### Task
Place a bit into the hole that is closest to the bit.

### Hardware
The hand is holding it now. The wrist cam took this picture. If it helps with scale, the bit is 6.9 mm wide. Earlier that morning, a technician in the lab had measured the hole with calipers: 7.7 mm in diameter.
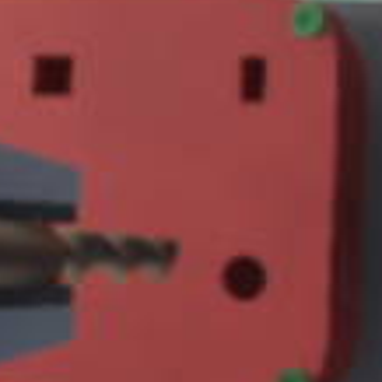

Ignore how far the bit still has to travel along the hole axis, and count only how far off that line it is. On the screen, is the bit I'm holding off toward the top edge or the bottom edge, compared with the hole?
top
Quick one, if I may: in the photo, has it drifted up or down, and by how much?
Up, 2 mm
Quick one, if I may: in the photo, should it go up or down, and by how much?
Down, 2 mm
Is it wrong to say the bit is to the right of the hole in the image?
Yes
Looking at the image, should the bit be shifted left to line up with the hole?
No
